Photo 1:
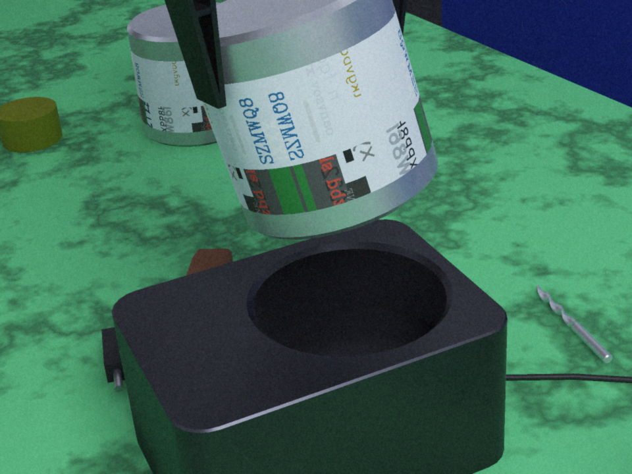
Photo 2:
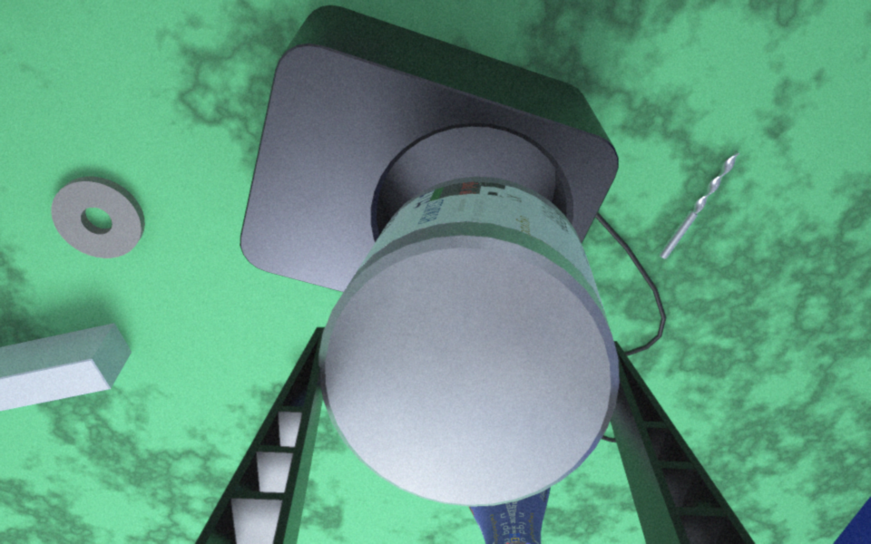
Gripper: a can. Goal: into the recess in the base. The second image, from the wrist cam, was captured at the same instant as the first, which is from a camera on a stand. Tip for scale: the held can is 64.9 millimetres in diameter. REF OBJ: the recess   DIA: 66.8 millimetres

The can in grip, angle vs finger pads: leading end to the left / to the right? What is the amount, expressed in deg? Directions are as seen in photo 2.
right, 7°

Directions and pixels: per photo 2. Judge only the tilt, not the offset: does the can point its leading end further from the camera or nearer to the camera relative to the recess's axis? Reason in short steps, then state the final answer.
Leading end at [478, 281]
50 mm back along its center line: [469, 352]
If it were straight, that would be at [491, 393]
The difference has a component of 38.5 px nearer to the camera
At about 3.25 px/mm, that's 38.5 / 3.25 = 11.8 mm
Its back end leans asin(11.8 / 50) = 14° that way, so its leading end points further from the camera
Answer: further

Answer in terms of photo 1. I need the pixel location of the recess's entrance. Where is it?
[349, 294]

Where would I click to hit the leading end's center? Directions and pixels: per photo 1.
[342, 192]

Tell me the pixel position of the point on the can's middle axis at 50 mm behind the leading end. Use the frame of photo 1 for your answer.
[295, 48]

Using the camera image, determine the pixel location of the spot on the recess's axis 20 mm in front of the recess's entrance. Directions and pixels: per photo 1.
[345, 244]

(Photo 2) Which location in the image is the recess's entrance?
[471, 220]

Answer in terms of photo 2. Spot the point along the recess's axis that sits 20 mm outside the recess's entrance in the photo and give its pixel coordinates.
[475, 249]

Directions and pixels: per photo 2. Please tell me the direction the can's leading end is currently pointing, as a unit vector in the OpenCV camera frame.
[0.10, -0.32, 0.94]

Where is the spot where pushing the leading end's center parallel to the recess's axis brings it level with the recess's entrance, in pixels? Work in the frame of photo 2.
[472, 220]

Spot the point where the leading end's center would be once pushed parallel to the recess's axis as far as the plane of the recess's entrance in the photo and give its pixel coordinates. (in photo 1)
[349, 294]

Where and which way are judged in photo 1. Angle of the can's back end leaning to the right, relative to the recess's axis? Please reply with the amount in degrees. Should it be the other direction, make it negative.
-14

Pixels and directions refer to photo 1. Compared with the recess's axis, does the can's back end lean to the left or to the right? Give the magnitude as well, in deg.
left, 14°
